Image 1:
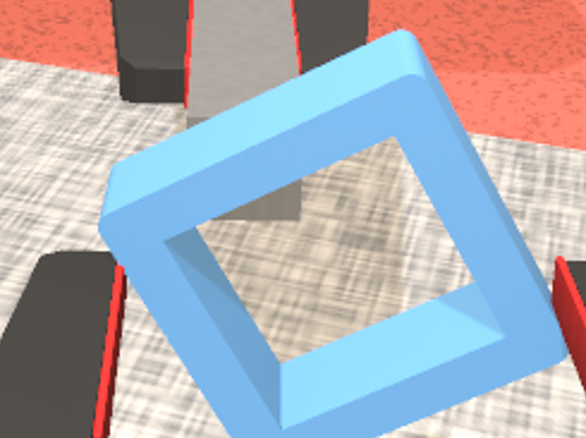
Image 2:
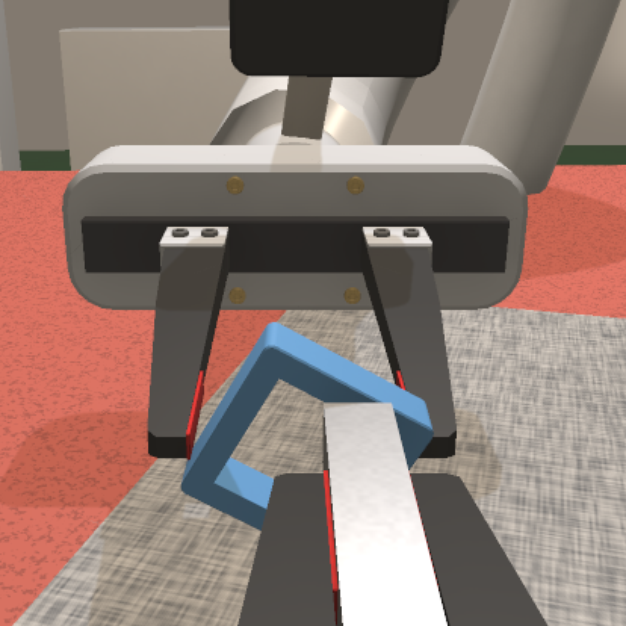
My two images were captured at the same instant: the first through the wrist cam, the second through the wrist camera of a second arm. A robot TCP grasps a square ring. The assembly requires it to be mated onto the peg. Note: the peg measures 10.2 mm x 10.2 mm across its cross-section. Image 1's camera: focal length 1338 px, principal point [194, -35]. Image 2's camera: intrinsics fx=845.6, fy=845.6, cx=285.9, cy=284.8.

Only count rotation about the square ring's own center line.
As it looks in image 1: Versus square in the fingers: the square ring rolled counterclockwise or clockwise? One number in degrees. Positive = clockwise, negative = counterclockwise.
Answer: -29

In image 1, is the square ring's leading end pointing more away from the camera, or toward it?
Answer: away

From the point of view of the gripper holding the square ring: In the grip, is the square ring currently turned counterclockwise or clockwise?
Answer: counterclockwise

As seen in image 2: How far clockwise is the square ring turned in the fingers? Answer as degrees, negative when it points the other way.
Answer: 29
